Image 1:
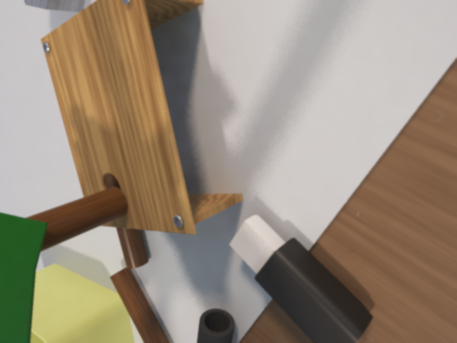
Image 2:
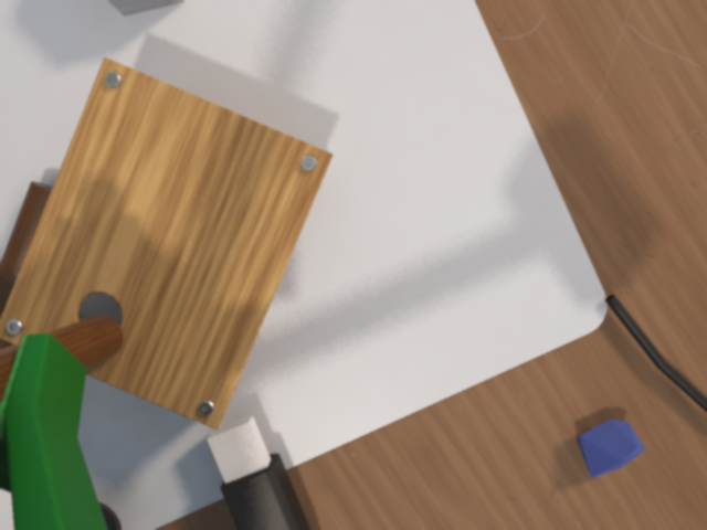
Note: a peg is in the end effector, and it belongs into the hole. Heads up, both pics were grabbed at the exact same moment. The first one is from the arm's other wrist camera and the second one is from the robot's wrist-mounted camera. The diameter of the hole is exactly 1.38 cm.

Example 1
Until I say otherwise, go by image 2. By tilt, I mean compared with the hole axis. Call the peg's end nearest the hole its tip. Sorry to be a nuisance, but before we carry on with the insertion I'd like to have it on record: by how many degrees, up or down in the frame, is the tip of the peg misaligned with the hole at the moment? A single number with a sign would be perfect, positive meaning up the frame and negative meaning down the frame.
+2°
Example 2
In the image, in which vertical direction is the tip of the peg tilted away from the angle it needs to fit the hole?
Up
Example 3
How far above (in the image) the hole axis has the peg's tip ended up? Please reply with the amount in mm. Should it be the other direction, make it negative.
-6.4
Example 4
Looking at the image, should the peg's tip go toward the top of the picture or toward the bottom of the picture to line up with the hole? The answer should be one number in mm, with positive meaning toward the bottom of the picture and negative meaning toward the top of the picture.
-6.4
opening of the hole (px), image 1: (111, 189)
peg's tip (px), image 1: (117, 201)
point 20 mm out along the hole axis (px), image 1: (68, 203)
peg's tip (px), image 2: (100, 337)
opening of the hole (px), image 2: (98, 315)
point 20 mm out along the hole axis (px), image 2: (63, 325)
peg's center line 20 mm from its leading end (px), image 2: (68, 352)
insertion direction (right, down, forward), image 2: [0.01, -0.05, 1.00]
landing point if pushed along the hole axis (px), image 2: (101, 336)
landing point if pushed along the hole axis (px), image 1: (118, 201)
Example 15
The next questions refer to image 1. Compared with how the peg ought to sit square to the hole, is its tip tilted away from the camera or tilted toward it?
Away from the camera
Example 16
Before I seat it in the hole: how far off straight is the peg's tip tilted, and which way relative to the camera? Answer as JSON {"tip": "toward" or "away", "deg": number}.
{"tip": "away", "deg": 2}
